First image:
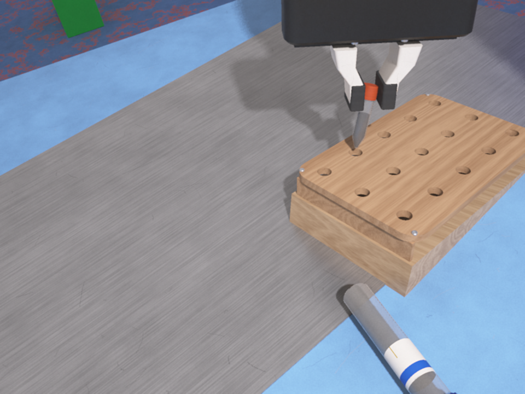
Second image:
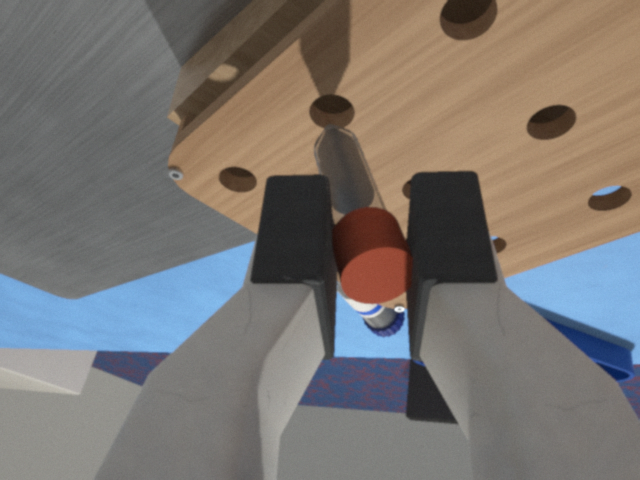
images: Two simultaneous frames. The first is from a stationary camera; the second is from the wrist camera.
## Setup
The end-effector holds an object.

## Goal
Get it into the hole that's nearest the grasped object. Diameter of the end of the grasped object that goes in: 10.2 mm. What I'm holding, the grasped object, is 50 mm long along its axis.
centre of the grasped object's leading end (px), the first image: (355, 147)
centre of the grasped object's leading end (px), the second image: (330, 129)
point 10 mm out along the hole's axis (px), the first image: (356, 141)

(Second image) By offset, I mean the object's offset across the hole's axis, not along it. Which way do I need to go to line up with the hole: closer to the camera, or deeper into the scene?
Closer to the camera.
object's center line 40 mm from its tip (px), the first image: (367, 97)
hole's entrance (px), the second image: (331, 112)
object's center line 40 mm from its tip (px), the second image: (365, 237)
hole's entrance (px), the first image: (355, 152)
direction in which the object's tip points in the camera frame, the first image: [-0.16, 0.91, 0.39]
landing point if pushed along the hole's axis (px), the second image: (330, 115)
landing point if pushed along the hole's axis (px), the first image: (355, 152)

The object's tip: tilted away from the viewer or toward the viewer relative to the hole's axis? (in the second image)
away

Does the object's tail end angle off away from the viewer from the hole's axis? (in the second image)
no
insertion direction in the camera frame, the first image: [0.04, 0.79, 0.62]

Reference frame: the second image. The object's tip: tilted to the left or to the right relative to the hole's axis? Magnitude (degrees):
left, 11°

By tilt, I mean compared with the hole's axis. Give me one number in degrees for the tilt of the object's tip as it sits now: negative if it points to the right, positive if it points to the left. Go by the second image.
+11°
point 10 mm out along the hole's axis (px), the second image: (329, 142)

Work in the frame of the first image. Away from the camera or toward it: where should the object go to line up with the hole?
Away from it

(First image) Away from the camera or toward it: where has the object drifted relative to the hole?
Toward it
